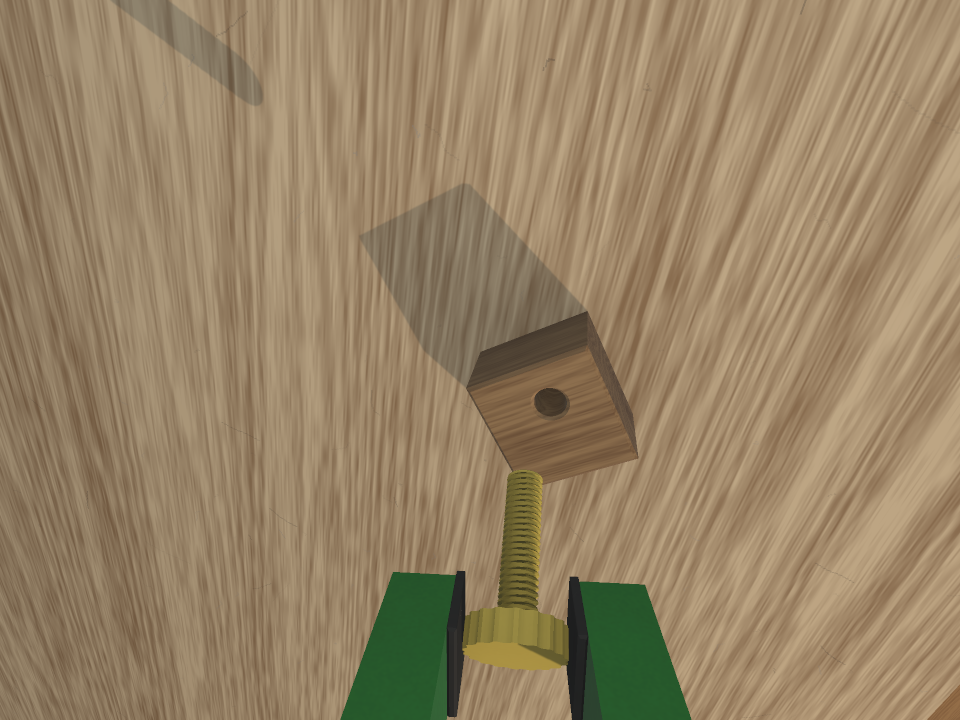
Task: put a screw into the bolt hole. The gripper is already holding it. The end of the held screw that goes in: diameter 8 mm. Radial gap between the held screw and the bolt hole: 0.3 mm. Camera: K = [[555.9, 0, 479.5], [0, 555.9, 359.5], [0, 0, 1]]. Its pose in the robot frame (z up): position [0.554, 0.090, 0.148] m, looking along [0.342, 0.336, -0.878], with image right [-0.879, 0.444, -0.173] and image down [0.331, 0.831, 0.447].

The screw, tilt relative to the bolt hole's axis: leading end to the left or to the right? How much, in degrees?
left, 5°

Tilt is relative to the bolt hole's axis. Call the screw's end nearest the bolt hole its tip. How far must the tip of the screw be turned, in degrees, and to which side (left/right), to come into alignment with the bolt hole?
5 degrees, right

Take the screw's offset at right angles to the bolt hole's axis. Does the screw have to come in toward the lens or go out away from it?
in

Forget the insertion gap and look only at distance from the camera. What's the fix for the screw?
Move it toward the camera.

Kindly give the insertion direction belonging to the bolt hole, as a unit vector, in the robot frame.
[0.00, 0.00, -1.00]

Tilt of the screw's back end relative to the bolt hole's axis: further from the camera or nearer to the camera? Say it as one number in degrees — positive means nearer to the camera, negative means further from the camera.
-22

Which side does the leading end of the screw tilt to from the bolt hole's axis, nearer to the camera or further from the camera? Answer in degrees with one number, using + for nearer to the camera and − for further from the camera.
+22

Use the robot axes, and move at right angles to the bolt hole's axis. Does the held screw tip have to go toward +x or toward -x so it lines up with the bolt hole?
-x

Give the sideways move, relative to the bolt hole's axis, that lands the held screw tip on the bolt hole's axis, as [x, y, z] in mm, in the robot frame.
[-4.5, -1.0, 0.0]

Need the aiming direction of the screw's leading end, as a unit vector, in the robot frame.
[-0.12, -0.37, -0.92]

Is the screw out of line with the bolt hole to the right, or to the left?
left

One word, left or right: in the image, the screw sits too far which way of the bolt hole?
left

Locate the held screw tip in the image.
(525, 477)

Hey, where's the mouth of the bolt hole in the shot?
(550, 403)

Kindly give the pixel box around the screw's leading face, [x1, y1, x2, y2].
[507, 469, 542, 486]

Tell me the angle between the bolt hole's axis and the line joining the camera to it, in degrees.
31°

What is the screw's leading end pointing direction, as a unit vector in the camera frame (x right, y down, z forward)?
[0.11, -0.76, 0.64]

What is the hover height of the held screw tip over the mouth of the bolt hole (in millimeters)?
27.4 mm

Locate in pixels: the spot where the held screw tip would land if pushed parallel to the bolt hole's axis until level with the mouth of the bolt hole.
(535, 412)
